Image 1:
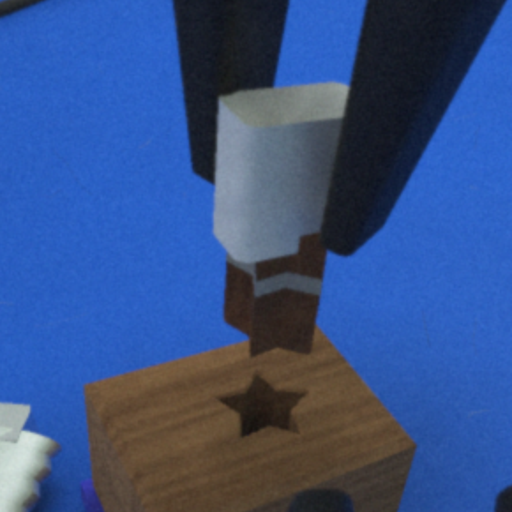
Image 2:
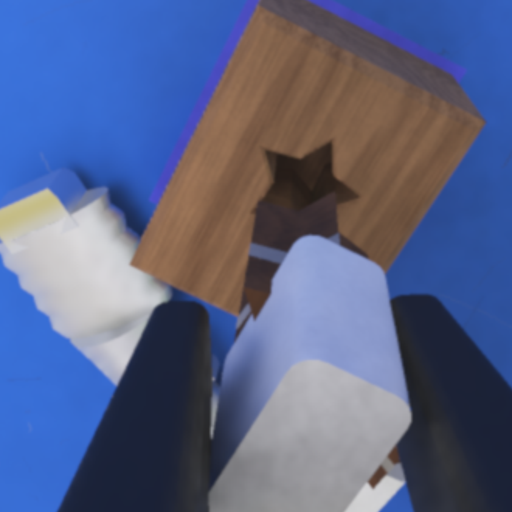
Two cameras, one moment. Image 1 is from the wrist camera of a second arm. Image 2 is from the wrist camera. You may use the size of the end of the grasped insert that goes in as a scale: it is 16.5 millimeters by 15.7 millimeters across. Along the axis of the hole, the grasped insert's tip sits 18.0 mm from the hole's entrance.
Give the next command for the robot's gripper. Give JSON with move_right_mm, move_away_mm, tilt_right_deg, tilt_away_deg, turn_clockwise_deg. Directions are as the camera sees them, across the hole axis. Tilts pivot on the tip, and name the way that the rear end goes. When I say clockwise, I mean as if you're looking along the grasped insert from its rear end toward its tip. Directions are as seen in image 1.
{"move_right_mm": 0.0, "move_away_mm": 0.0, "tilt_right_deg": 0, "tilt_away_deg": 0, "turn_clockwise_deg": 0}
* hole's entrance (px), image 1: (264, 404)
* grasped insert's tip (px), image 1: (273, 330)
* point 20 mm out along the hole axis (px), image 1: (273, 321)
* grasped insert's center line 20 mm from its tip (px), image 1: (284, 231)
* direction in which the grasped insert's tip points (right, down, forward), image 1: [-0.15, 0.76, 0.63]
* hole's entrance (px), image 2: (304, 189)
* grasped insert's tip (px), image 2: (303, 241)
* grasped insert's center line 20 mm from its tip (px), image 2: (302, 325)
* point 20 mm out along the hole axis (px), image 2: (303, 248)
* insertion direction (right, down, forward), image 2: [0.10, -0.35, 0.93]
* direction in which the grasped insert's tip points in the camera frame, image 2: [0.10, -0.35, 0.93]
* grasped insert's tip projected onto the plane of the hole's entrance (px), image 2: (304, 188)
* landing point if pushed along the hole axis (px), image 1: (264, 404)
